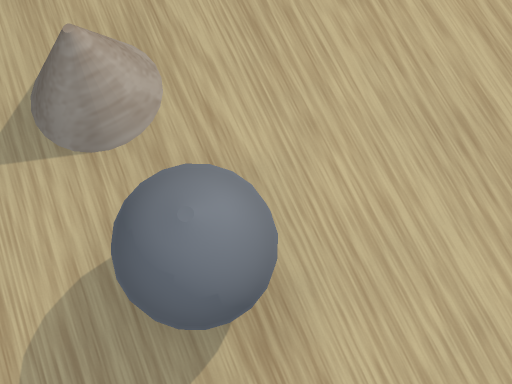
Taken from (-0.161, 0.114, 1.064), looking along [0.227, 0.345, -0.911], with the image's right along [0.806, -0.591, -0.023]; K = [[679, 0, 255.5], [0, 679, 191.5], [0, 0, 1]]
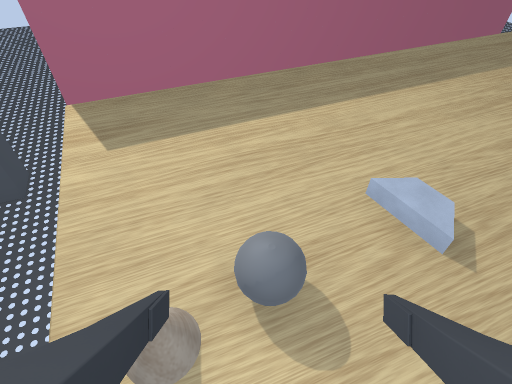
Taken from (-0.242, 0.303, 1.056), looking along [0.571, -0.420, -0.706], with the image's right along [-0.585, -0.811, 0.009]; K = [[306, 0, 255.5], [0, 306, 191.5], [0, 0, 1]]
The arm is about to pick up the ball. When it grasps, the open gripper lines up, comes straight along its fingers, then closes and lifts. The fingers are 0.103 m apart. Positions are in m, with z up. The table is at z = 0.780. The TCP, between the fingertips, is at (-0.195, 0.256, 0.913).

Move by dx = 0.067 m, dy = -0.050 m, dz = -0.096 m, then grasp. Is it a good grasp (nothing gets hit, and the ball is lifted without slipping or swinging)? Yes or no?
Yes

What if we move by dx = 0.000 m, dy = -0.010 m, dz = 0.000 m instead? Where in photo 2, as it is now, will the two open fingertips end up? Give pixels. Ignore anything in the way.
(188, 291) and (396, 295)

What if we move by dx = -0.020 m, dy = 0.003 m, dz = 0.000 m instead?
(181, 343) and (415, 347)

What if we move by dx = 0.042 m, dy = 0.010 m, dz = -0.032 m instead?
(135, 283) and (301, 286)
